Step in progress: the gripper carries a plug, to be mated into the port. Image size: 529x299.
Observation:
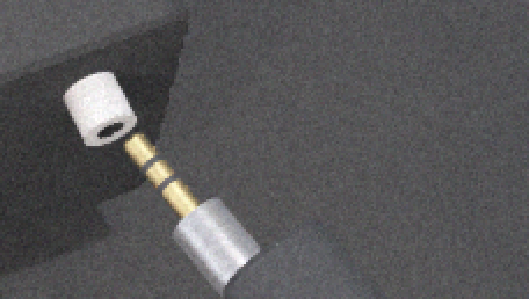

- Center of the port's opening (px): (110, 130)
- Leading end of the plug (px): (131, 139)
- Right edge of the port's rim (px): (124, 123)
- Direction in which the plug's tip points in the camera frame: [-0.57, -0.67, 0.48]
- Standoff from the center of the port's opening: 2 mm
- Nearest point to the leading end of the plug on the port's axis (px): (118, 144)
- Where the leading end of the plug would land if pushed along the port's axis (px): (123, 125)
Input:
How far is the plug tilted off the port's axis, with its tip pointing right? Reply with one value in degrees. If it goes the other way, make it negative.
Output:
-12
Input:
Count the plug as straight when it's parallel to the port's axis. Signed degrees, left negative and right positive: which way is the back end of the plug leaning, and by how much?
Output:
+12°
